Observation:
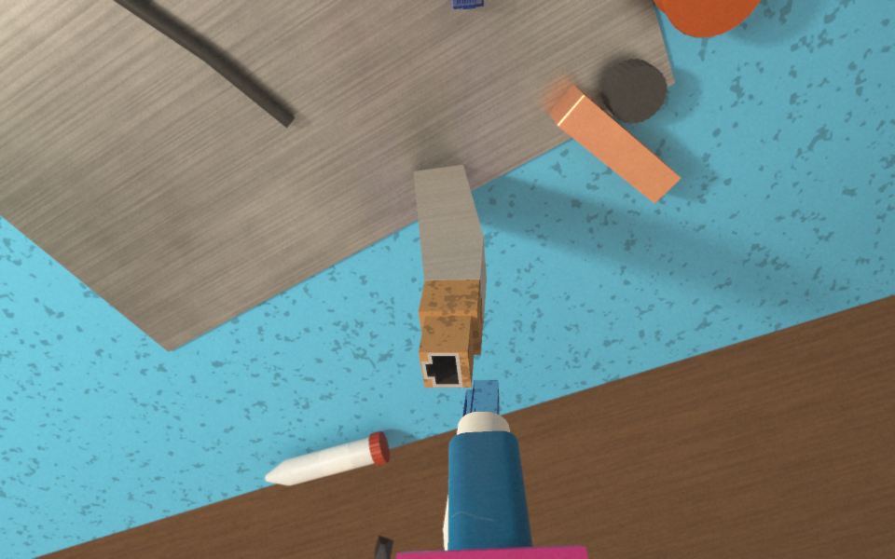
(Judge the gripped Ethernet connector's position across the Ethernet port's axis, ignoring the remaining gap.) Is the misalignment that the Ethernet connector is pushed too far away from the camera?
No

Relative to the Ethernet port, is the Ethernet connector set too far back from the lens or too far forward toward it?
Too far forward toward the lens, 3.5 mm.

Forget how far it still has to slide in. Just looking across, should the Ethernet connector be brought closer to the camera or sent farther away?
farther away

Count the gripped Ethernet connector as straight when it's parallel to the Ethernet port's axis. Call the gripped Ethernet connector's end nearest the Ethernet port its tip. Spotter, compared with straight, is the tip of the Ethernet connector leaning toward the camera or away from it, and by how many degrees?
Away from the camera, 12°

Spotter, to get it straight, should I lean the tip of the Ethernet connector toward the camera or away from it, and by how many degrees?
Toward the camera, 12°

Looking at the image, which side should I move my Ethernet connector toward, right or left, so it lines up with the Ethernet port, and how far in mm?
Left, 12.4 mm
